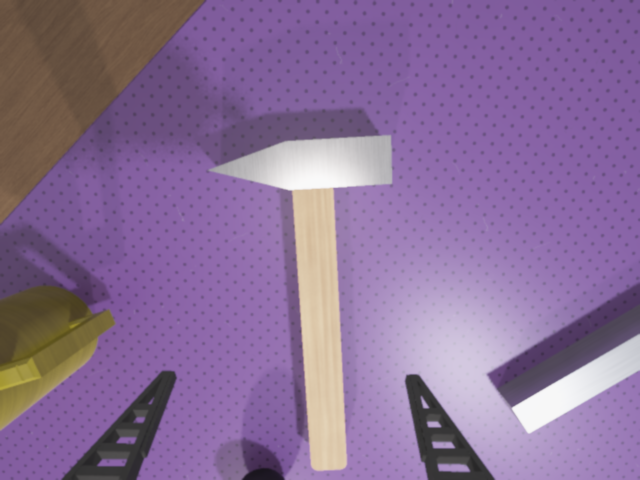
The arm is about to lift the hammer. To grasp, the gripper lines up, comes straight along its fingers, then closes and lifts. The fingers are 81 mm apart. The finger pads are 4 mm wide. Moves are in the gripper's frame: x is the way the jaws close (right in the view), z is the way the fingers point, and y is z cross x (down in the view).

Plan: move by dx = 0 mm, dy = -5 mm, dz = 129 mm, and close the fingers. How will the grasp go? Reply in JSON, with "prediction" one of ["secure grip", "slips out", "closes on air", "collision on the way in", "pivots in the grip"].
{"prediction": "closes on air"}

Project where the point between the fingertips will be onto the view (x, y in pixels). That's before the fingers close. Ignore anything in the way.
[306, 193]

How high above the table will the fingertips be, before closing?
31 mm
